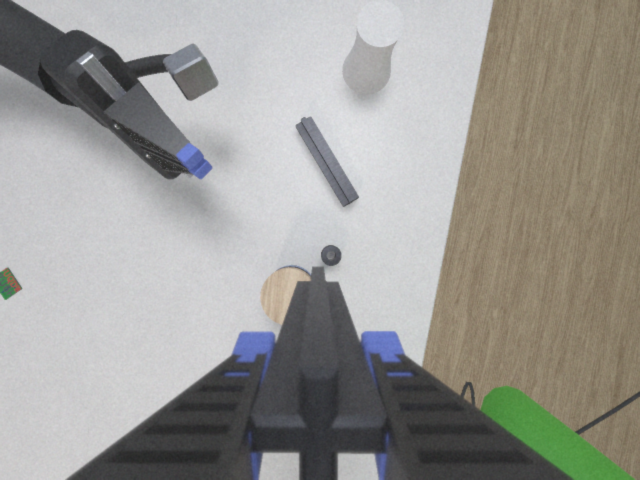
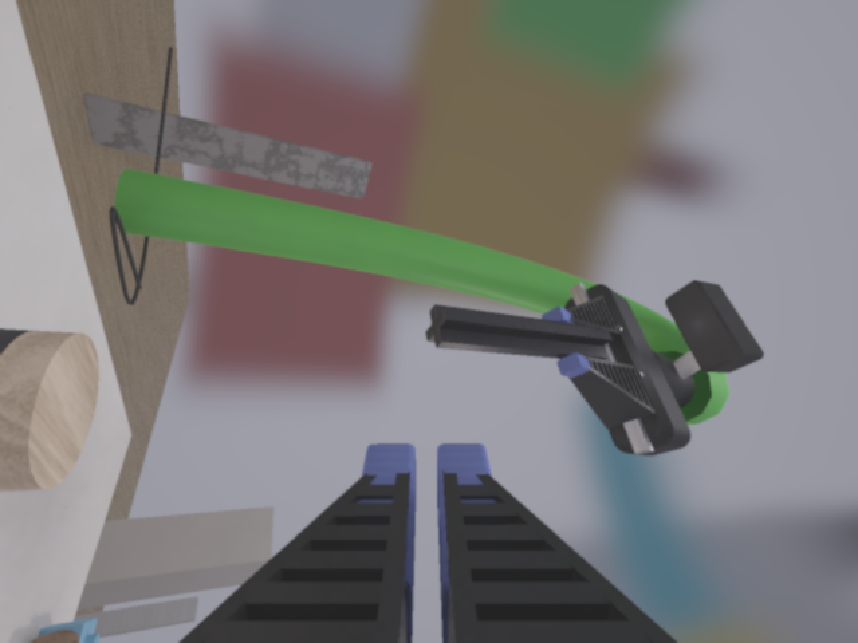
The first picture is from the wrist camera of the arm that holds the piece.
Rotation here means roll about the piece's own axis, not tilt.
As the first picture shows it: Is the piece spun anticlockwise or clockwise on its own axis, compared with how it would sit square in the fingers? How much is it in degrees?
1° clockwise

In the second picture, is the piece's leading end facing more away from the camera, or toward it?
toward

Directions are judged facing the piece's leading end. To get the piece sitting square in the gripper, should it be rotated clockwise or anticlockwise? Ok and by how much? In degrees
1° clockwise

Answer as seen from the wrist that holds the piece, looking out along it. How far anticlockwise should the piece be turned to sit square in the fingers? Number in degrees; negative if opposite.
+1
